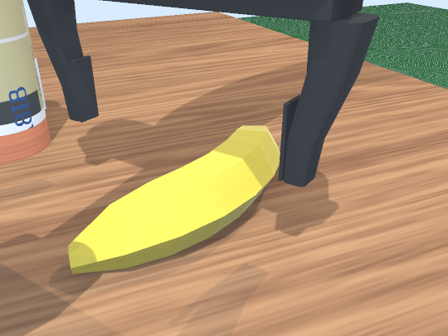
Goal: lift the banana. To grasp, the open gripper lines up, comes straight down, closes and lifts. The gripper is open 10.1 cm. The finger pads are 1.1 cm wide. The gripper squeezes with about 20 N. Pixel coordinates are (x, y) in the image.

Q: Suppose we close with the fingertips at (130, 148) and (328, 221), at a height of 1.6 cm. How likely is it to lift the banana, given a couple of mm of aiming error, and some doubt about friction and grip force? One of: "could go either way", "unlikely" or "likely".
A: could go either way
